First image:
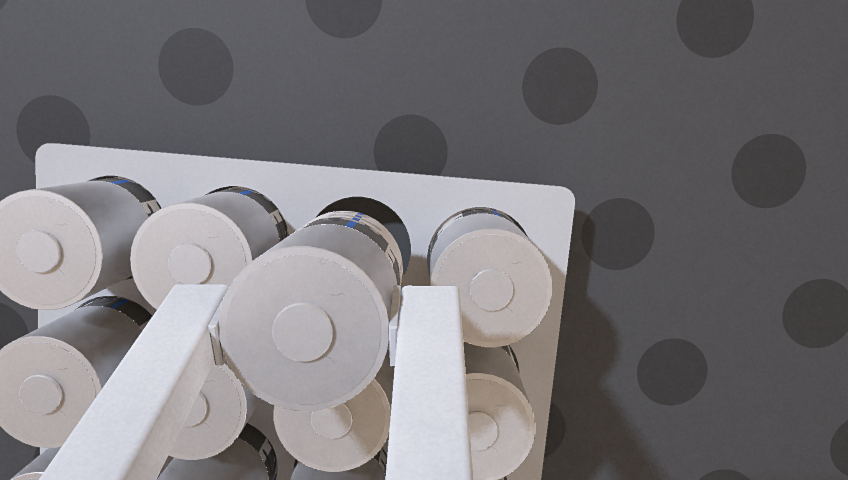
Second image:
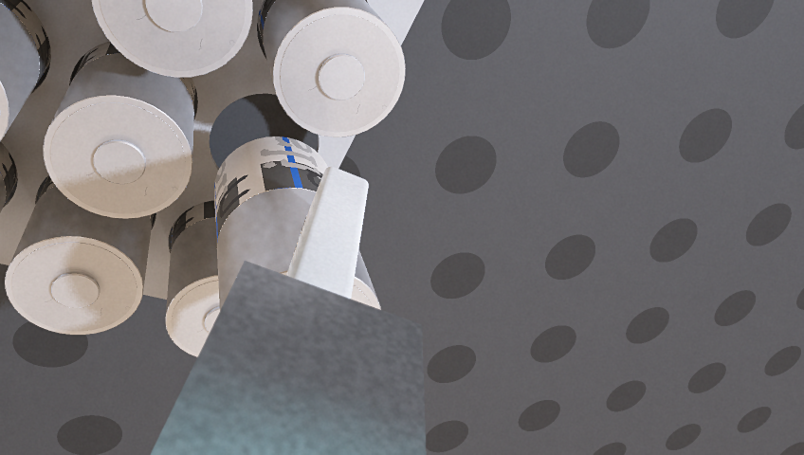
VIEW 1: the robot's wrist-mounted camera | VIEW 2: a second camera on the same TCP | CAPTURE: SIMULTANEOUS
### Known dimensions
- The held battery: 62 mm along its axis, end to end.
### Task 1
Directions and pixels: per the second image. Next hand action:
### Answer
It's lined up and straight, so push it straight in.
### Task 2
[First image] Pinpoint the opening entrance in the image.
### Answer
(358, 249)
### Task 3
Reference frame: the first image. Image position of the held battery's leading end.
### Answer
(345, 268)
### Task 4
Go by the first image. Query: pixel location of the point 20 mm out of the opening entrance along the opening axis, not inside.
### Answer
(350, 261)
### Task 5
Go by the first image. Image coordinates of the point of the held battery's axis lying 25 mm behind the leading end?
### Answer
(331, 288)
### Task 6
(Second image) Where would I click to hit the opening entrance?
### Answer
(265, 145)
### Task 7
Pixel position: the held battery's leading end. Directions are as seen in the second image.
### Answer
(274, 189)
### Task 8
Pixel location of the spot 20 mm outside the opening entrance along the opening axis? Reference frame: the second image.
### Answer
(270, 173)
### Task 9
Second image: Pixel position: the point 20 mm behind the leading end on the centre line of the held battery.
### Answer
(282, 226)
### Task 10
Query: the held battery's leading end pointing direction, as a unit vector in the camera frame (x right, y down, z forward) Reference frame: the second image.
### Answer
[-0.27, -0.54, 0.80]
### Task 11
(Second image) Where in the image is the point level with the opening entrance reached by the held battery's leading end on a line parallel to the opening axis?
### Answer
(265, 144)
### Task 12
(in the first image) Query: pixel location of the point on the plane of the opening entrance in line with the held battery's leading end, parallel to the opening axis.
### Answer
(357, 249)
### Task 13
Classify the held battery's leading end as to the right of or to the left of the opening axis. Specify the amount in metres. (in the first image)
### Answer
Left, 0.0003 m
